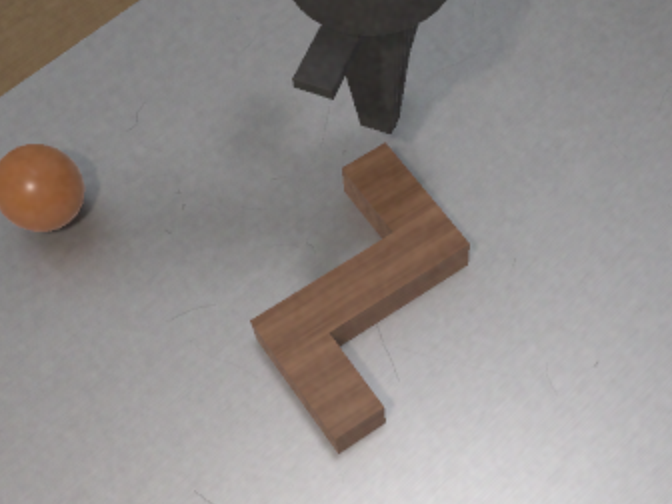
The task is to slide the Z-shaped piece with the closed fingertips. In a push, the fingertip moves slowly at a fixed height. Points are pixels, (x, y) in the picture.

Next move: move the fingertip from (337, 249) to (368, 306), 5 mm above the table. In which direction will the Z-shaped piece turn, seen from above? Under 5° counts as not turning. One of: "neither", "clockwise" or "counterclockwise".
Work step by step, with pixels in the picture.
In the picture, it goes mostly down.
The center of mass is at (363, 291). Projected to the push's height, it's at (363, 297).
The push's line passes through the center of mass.
Pushing down, through the center of mass, slides it with almost no turn.
Answer: neither
